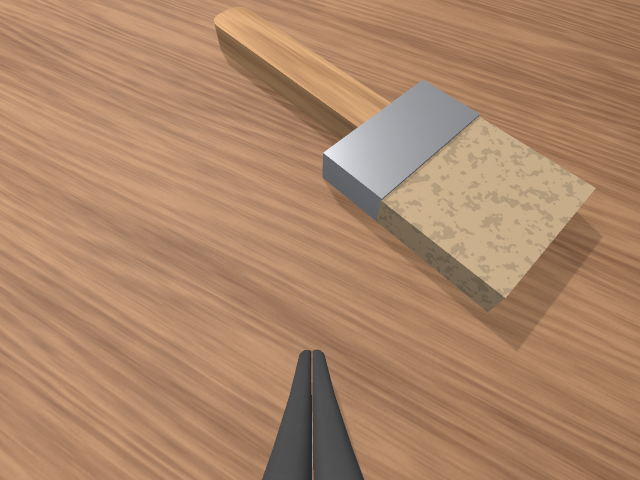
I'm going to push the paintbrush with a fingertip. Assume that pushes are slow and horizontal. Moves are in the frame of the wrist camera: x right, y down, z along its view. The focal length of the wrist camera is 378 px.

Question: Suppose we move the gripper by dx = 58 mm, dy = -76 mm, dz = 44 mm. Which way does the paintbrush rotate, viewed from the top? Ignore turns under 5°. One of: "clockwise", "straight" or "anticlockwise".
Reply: anticlockwise

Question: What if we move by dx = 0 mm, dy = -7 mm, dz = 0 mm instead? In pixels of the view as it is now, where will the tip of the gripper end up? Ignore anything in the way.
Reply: [311, 329]
